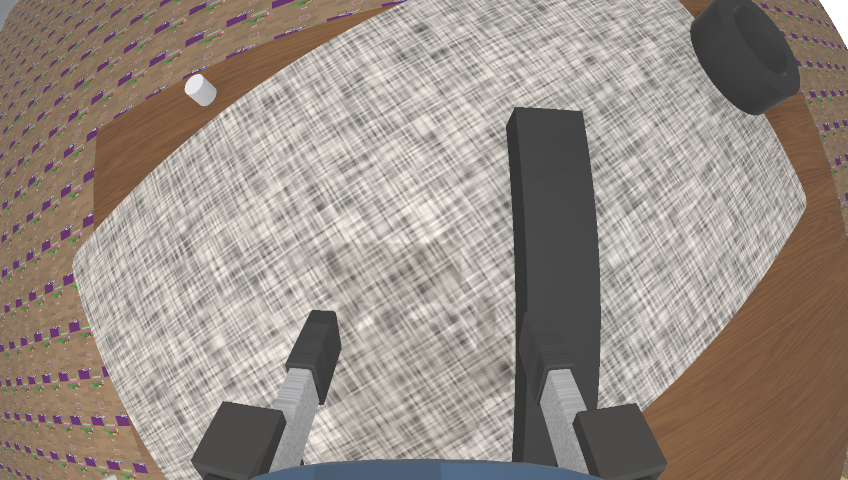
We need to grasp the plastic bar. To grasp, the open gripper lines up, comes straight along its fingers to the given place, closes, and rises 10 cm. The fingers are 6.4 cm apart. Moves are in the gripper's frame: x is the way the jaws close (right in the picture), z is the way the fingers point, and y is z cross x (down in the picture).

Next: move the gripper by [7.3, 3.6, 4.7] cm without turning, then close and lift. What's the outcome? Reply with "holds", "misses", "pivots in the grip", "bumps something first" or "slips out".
holds
